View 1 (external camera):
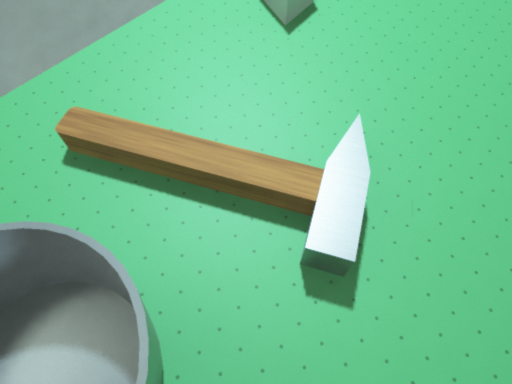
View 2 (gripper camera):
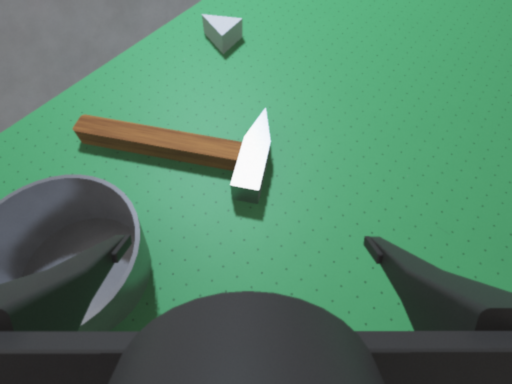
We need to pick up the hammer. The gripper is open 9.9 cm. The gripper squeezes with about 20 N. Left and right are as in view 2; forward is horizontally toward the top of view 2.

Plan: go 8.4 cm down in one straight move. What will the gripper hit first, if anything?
Nothing
